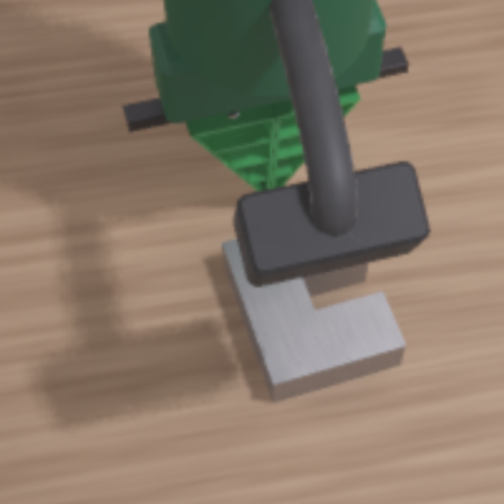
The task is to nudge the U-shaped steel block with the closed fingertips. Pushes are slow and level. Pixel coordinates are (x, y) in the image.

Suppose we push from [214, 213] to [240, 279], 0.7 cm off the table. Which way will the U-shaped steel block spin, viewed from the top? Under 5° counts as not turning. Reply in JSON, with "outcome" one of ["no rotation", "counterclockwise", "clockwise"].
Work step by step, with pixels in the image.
In the image, it goes mostly down.
The center of mass is at [307, 305].
The push's line passes left of the center of mass.
Pushing down, left of the center of mass, turns it counterclockwise.
Answer: {"outcome": "counterclockwise"}
